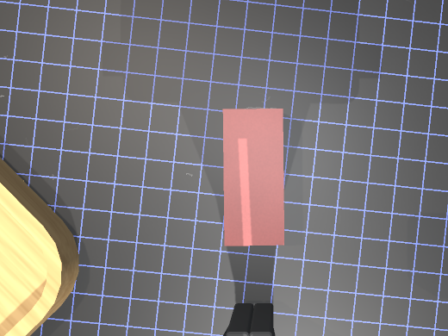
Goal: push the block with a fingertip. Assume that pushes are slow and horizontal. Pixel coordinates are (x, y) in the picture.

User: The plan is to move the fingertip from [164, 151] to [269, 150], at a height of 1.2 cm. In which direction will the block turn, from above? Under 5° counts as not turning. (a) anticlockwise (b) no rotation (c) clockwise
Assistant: c
